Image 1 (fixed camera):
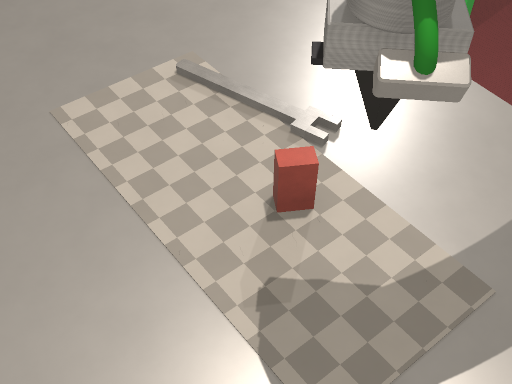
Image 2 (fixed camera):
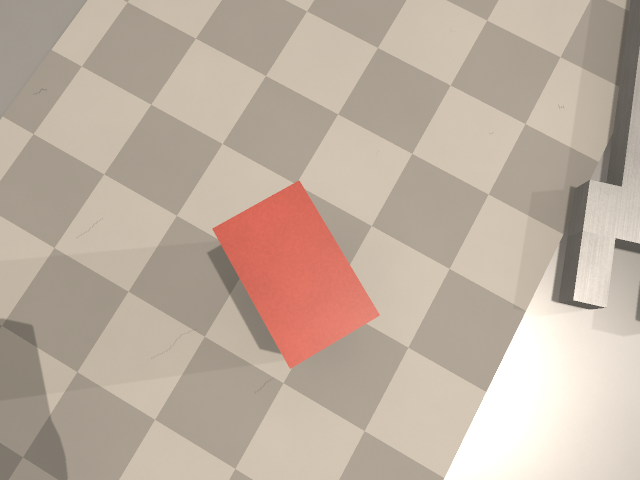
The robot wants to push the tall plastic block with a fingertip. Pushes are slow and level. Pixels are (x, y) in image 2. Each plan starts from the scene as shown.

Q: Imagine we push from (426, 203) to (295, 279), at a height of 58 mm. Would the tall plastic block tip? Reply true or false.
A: true

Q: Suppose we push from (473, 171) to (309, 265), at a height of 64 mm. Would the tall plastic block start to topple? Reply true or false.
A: true
